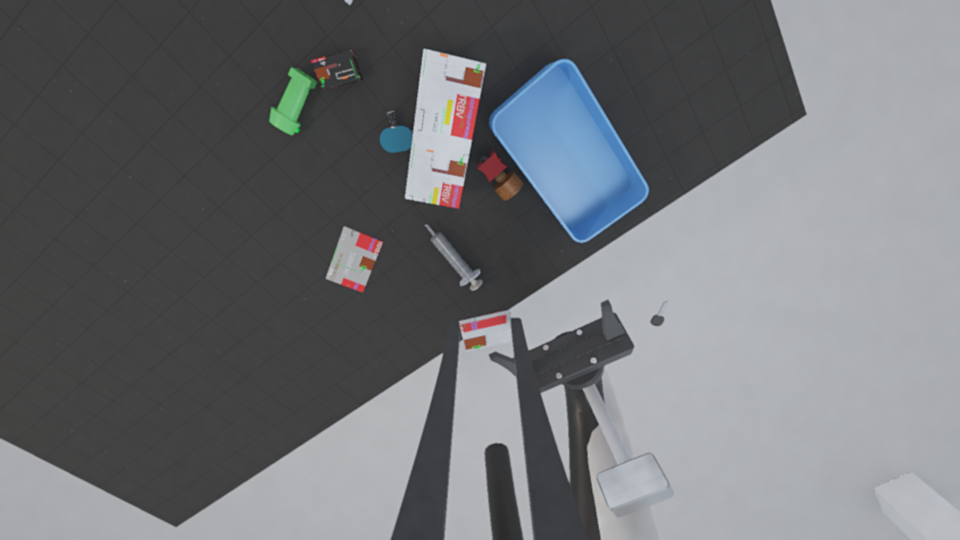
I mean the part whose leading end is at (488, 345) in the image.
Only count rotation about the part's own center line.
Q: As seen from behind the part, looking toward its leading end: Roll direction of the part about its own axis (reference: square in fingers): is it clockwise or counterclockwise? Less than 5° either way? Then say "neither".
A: counterclockwise

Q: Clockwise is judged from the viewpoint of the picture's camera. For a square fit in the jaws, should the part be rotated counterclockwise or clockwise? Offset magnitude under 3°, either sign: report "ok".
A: clockwise

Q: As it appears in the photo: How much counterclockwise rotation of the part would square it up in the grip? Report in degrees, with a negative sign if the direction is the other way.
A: -11.8
